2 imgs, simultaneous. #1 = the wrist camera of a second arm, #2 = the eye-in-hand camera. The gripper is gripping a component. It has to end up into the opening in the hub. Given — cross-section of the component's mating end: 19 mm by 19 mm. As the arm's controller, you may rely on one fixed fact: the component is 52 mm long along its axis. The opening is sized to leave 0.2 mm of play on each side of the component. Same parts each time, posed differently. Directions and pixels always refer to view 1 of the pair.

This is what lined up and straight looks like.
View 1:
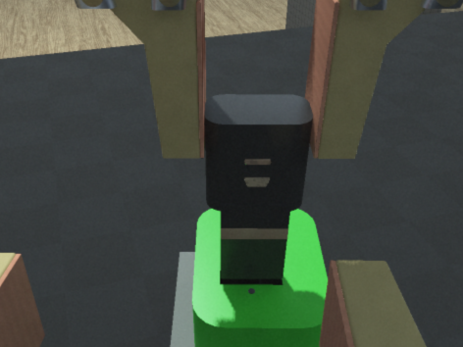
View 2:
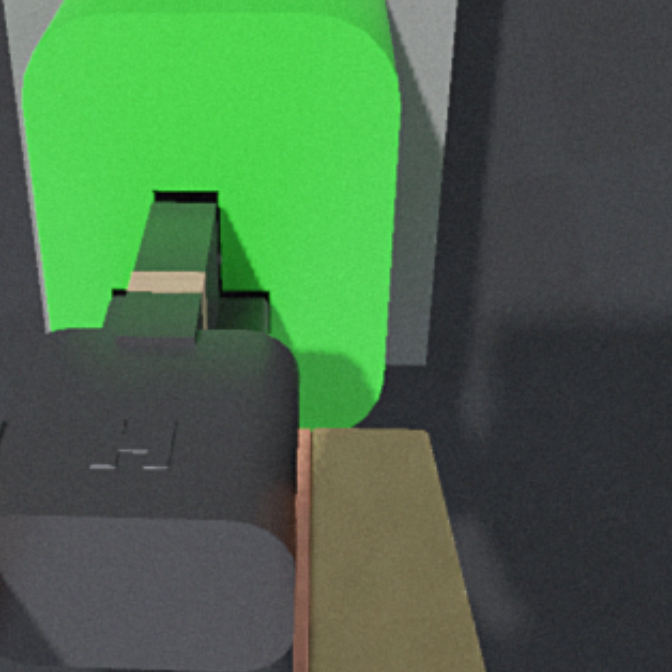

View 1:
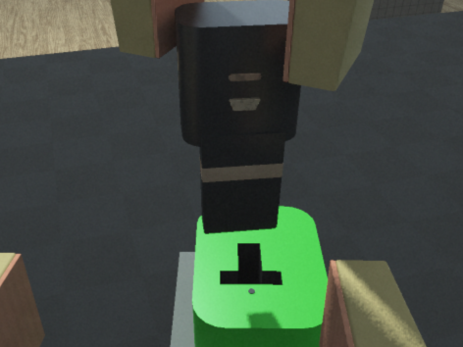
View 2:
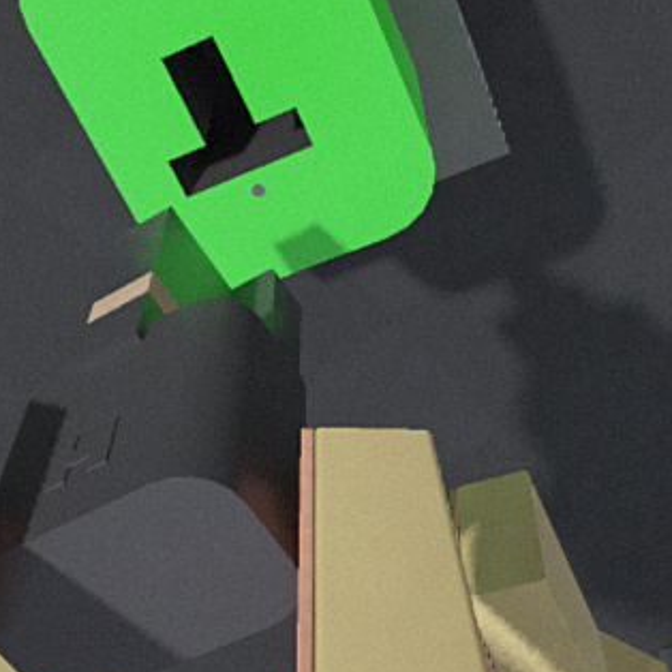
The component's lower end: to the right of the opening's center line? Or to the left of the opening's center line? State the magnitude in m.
left, 0.0049 m

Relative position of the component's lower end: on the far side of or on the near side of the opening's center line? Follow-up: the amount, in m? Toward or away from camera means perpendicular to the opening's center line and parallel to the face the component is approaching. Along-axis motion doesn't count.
near side, 0.0089 m

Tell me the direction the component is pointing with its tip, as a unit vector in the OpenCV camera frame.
[0.00, 0.78, 0.62]

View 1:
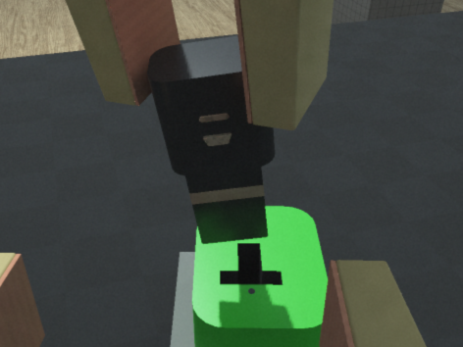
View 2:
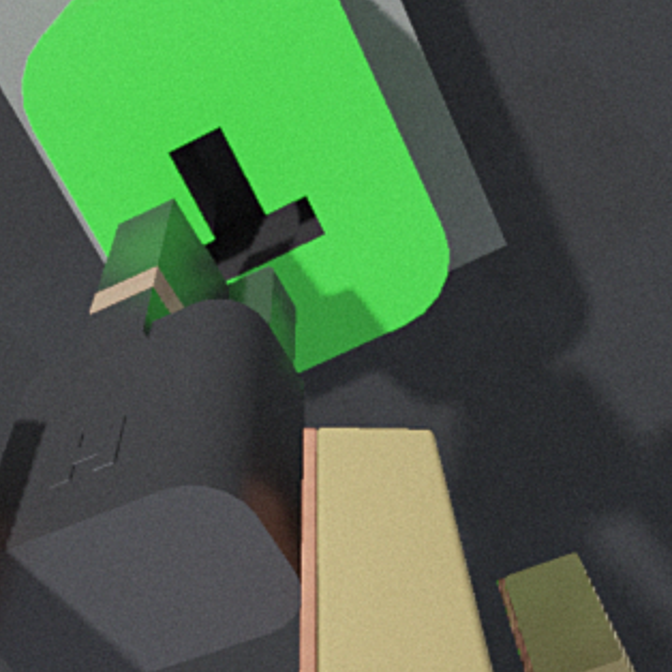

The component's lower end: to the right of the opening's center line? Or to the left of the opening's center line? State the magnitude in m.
left, 0.0055 m

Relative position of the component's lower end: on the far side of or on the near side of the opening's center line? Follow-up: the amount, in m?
near side, 0.0004 m

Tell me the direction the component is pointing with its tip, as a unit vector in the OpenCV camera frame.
[0.14, 0.70, 0.70]

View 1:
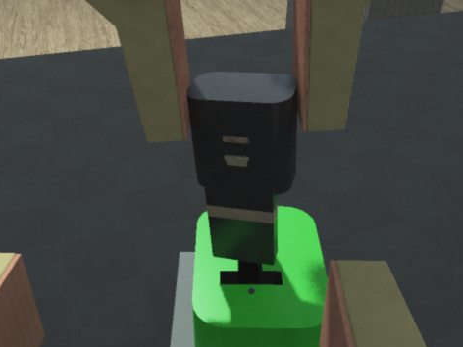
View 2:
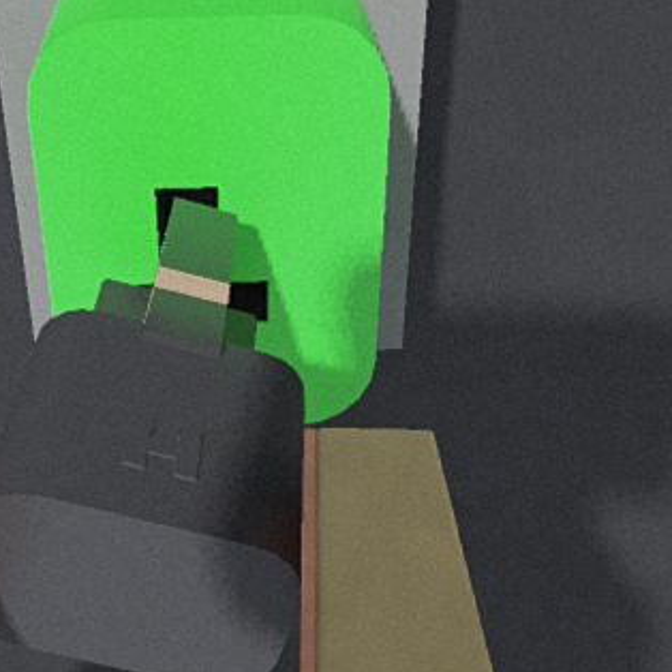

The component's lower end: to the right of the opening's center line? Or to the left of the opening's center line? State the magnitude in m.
left, 0.0002 m

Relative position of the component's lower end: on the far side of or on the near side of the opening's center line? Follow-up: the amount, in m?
far side, 0.0021 m

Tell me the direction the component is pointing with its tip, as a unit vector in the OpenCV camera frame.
[0.08, 0.78, 0.62]
